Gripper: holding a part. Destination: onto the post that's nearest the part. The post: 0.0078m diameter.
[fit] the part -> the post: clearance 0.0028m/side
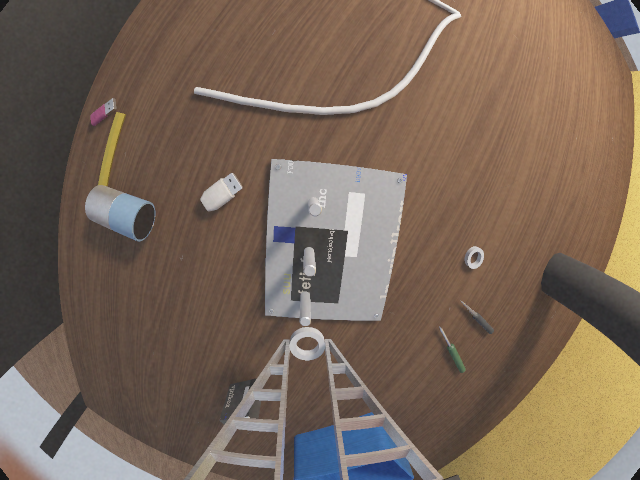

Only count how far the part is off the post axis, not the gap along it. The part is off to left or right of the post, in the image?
Right
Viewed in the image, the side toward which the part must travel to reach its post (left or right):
Left
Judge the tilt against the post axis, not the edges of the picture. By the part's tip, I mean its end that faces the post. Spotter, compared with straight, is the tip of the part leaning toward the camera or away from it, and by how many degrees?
Away from the camera, 6.3°
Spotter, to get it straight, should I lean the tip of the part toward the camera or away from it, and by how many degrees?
Toward the camera, 6.3°
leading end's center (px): (307, 341)
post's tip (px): (305, 322)
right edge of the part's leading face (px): (324, 341)
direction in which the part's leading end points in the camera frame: [-0.08, -0.15, 0.99]
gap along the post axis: 20.9 mm
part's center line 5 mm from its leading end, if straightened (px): (307, 346)
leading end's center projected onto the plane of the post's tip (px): (306, 322)
